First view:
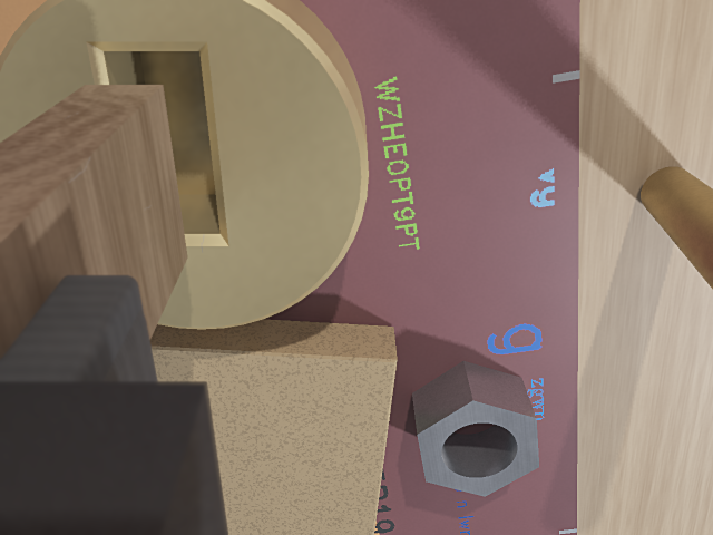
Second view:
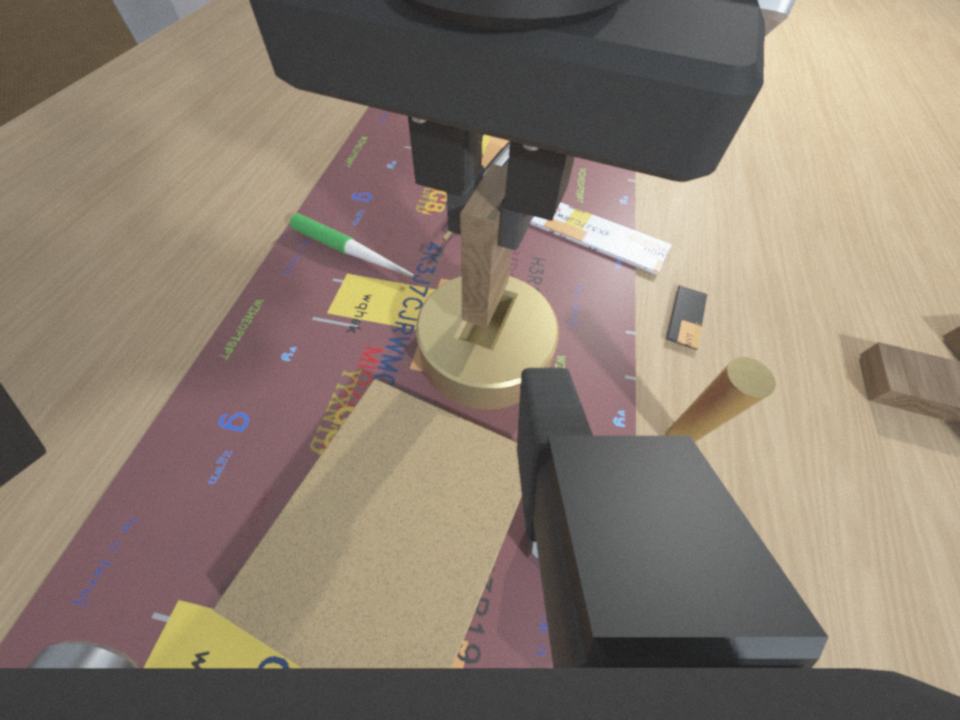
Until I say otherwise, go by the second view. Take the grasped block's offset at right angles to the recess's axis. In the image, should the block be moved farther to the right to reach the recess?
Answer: Yes
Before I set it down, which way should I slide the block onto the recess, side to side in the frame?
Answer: Right
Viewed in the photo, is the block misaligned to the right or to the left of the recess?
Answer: Left
